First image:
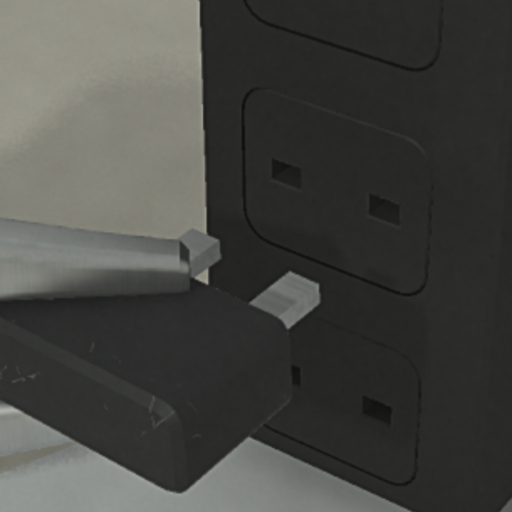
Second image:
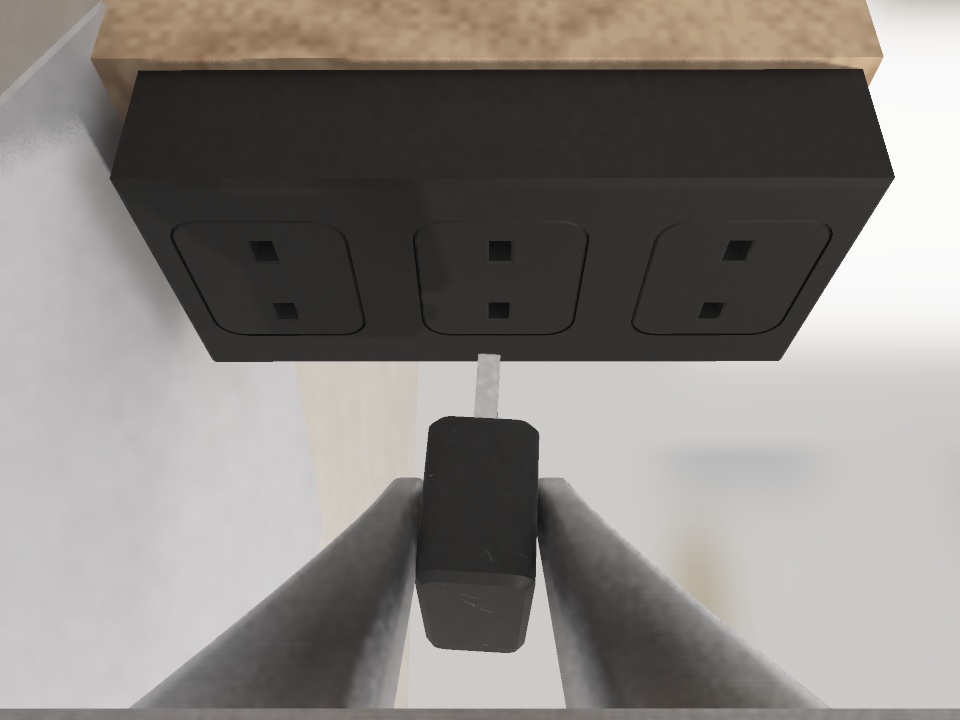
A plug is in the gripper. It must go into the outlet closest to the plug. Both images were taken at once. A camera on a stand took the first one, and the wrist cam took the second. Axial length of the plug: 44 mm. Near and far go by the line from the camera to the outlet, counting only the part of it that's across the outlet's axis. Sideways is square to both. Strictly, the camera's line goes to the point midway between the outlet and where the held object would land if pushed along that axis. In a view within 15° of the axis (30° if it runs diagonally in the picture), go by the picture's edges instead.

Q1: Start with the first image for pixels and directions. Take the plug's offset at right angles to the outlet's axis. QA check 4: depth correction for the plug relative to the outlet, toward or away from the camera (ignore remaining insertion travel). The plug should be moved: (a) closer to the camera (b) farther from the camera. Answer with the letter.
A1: a
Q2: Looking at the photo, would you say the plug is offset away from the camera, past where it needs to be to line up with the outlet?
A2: Yes
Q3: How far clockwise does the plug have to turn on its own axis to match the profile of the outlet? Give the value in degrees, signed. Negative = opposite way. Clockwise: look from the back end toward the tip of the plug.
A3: 0
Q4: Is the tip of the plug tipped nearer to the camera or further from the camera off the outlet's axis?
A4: Nearer
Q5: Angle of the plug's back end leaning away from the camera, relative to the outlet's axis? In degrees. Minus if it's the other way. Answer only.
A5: 4
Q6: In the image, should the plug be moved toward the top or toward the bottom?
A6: Top
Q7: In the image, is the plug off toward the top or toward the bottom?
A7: Bottom
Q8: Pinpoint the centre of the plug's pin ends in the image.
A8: (256, 263)
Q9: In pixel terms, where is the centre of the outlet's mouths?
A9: (333, 192)
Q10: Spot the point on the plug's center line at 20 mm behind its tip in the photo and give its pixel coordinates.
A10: (178, 322)
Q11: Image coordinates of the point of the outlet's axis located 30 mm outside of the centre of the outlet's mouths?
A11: (232, 265)
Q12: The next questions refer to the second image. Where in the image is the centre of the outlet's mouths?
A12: (499, 283)
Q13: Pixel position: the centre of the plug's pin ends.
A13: (488, 390)
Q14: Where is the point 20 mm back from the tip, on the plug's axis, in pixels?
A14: (482, 486)
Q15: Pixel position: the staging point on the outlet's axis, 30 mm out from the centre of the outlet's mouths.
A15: (501, 415)
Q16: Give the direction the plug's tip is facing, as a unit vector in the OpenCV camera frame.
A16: [0.06, -0.85, 0.52]
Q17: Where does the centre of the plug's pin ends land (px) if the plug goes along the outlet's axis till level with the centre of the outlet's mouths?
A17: (488, 285)
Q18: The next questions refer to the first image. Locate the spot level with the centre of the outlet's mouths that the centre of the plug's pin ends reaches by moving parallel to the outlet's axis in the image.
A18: (336, 204)
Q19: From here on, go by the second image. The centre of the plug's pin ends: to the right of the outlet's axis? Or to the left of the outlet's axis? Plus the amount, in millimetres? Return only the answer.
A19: 2.4 mm left
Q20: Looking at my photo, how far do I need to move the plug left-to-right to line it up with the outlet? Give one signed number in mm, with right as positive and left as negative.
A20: +2.4 mm
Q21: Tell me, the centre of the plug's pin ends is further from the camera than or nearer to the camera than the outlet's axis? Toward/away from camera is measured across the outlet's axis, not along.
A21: Further
